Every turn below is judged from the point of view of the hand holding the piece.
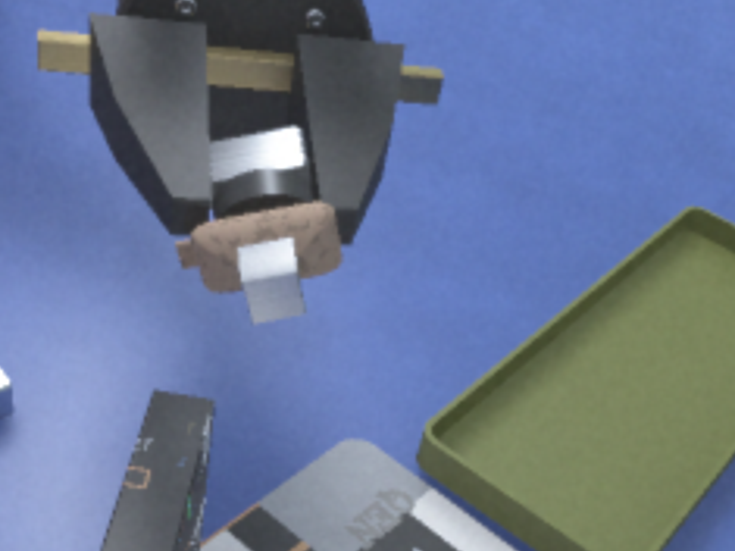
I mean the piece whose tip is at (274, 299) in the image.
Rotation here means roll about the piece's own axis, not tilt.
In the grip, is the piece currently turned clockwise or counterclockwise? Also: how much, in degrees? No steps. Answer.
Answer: 17° clockwise

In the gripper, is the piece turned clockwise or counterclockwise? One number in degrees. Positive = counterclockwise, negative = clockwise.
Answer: -17
